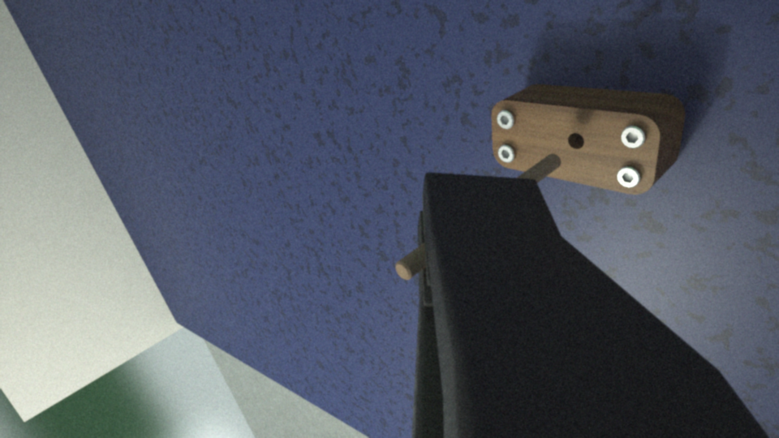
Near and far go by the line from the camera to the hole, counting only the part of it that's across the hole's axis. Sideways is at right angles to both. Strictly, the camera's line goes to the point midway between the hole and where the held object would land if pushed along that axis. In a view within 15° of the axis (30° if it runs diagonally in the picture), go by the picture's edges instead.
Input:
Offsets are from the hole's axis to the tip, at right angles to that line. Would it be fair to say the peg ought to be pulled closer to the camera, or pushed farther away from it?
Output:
pulled
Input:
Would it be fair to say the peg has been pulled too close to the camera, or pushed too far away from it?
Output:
pushed
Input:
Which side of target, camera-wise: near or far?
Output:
Far.
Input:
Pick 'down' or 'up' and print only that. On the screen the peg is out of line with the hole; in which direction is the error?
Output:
down
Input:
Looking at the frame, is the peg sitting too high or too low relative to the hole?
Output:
Too low
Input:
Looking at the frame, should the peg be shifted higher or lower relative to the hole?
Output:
Higher
